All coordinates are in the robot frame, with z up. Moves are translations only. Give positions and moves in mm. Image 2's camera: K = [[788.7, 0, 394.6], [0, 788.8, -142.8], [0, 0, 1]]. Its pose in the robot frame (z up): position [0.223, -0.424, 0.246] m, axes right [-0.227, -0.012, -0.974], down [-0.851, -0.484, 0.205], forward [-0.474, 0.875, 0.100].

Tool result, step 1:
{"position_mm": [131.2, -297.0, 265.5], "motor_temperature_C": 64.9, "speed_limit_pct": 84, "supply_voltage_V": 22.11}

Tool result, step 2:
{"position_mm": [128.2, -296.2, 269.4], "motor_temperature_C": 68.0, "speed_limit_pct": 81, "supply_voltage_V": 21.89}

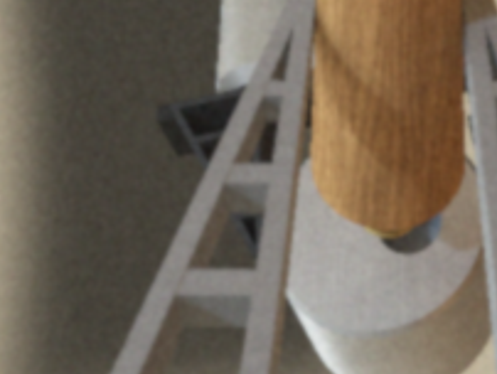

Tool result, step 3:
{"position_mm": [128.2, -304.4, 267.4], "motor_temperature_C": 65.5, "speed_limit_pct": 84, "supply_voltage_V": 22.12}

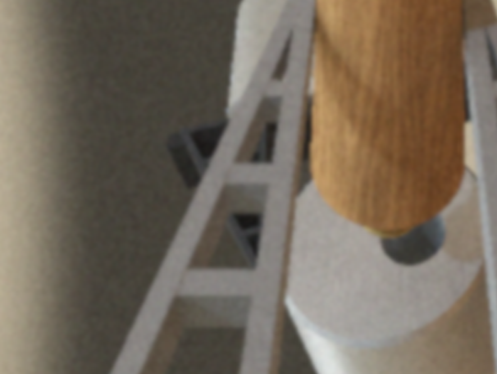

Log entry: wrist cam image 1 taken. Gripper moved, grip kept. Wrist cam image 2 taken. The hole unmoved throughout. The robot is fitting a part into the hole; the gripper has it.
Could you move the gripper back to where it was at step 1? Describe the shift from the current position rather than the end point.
[3.0, 7.4, -1.9]

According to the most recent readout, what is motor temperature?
65.5 C
